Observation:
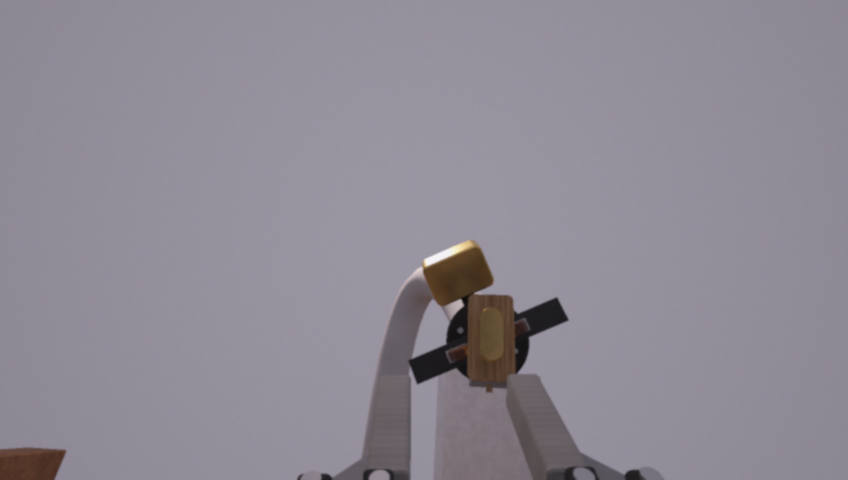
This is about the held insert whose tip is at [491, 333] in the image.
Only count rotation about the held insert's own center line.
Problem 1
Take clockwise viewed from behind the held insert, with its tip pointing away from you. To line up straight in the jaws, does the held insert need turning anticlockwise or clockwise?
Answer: clockwise
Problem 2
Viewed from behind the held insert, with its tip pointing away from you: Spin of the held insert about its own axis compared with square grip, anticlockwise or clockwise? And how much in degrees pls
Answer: 24.4 degrees anticlockwise
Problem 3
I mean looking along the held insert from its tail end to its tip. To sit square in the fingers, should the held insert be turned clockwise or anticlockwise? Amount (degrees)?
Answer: 24.4 degrees clockwise
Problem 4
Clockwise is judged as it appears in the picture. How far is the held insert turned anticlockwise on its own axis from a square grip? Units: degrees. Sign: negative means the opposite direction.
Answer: -24.4
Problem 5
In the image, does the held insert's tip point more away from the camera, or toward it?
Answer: toward
